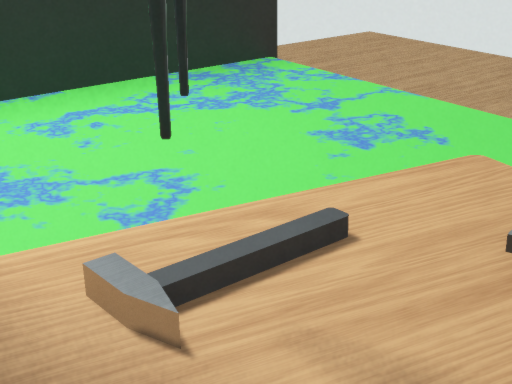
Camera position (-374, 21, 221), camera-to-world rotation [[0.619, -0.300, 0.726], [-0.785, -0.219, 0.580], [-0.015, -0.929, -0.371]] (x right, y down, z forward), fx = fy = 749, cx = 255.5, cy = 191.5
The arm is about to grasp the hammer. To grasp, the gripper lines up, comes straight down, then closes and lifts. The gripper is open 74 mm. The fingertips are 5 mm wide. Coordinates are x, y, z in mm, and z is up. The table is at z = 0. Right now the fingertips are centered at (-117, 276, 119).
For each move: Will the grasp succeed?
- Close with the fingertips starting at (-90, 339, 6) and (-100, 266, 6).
Yes.
